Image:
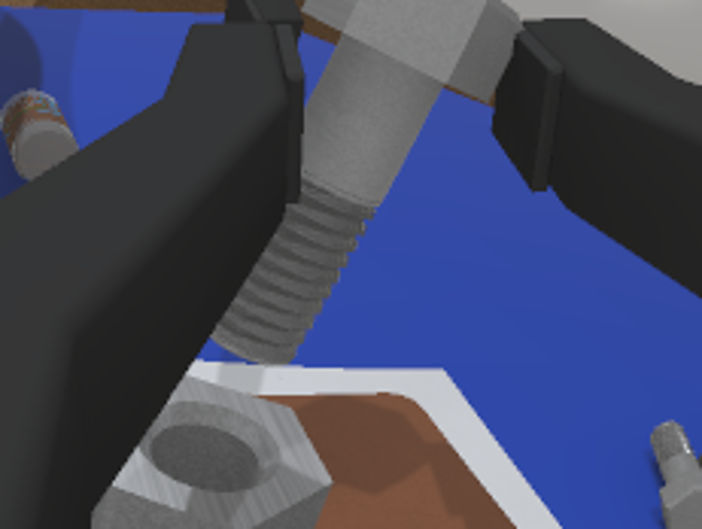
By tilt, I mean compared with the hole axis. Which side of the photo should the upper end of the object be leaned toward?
The left.
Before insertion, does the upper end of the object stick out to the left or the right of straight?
right
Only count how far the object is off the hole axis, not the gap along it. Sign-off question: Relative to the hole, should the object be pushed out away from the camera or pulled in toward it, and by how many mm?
In toward the camera, 1.2 mm
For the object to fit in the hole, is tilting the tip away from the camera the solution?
Yes
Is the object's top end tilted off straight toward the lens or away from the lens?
Away from the lens, 10 degrees.
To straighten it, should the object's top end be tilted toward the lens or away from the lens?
Toward the lens, 10 degrees.
